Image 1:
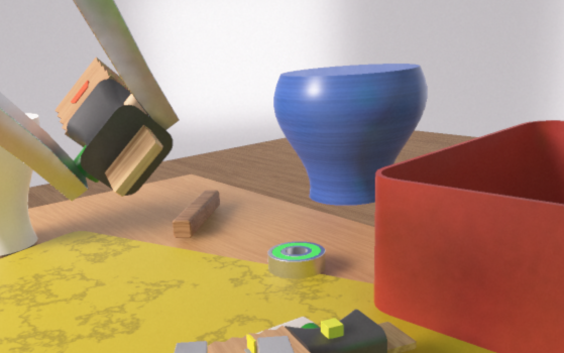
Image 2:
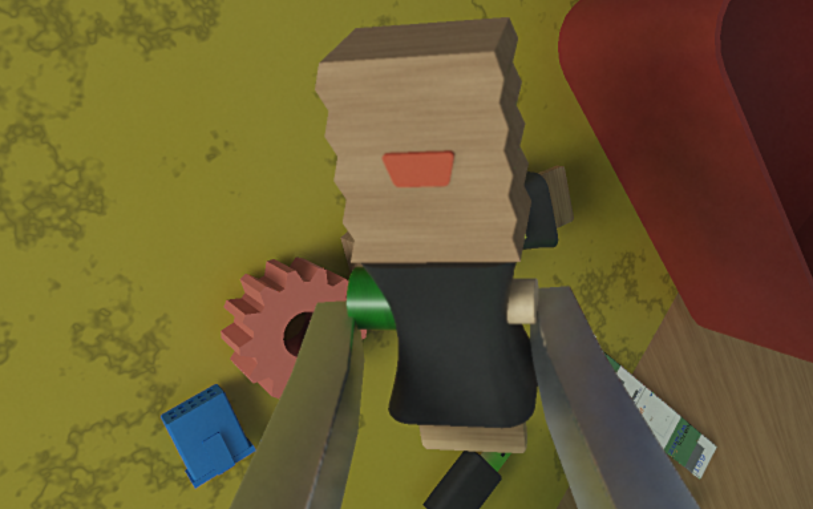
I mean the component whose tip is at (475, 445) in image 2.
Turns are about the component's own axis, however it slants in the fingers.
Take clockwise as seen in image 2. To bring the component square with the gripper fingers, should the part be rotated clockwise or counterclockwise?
Counterclockwise
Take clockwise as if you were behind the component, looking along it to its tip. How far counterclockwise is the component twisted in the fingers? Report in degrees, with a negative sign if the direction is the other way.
-13
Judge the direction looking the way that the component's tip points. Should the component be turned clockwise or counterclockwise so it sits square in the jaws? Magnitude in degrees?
13° counterclockwise
